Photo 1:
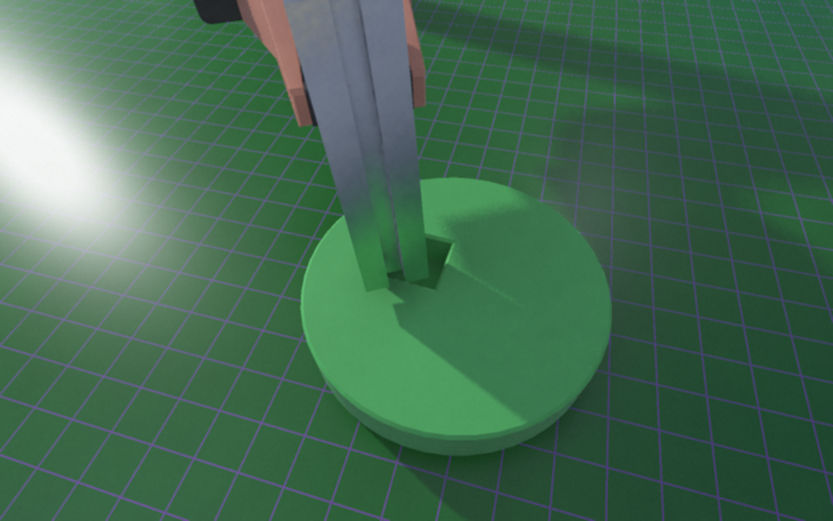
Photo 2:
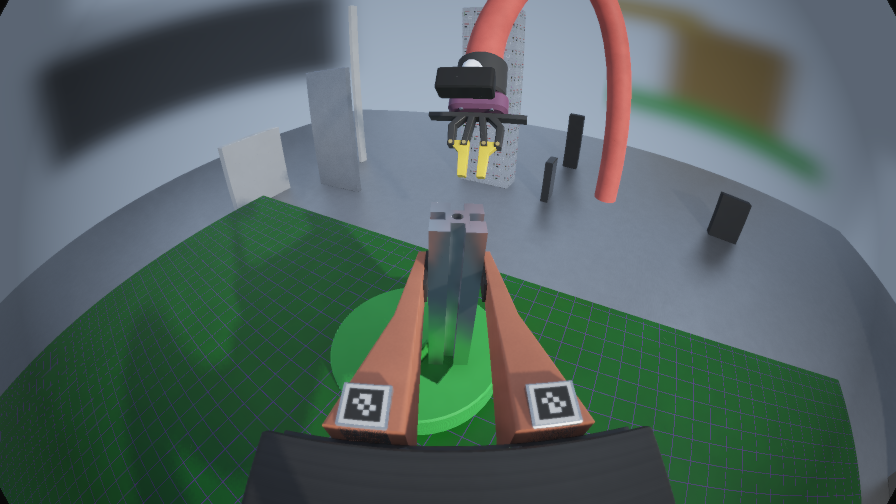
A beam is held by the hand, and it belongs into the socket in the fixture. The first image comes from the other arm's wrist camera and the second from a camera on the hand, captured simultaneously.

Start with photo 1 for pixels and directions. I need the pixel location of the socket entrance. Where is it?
(415, 256)

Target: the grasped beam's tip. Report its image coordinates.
(391, 260)

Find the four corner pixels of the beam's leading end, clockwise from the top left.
(356, 245), (414, 232), (429, 277), (366, 292)

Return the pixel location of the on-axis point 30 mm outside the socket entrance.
(413, 217)

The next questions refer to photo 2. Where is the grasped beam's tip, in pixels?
(448, 349)

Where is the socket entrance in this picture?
(431, 360)

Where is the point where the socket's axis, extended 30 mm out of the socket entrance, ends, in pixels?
(430, 337)

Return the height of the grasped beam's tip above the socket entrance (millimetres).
9 mm

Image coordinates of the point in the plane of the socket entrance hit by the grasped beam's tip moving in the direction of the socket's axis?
(448, 355)

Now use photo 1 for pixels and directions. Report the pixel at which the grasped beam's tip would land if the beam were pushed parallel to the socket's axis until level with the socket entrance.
(392, 271)

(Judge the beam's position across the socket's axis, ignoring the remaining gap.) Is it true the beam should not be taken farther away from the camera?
No

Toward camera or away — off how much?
8 mm toward the camera.

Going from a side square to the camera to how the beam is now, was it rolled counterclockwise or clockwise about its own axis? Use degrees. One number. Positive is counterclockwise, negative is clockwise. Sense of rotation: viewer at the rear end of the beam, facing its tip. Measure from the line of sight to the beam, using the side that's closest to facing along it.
2.8

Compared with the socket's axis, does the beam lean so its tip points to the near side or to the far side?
near side

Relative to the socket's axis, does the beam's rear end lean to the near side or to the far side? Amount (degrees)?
far side, 2.8°

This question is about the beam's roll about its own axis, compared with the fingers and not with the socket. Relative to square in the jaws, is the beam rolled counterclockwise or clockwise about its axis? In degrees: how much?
clockwise, 0.3°

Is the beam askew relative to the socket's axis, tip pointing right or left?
right

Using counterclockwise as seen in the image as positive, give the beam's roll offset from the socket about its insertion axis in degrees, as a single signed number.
32.4

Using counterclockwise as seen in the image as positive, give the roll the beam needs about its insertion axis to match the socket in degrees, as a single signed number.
-32.4

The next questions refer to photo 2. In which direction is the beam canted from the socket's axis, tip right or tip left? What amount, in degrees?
left, 2.1°

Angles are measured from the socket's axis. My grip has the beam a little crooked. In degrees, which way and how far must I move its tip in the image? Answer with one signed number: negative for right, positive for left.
-2.1°

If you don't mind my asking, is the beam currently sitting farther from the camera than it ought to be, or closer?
farther

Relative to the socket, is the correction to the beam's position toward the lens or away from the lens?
Toward the lens
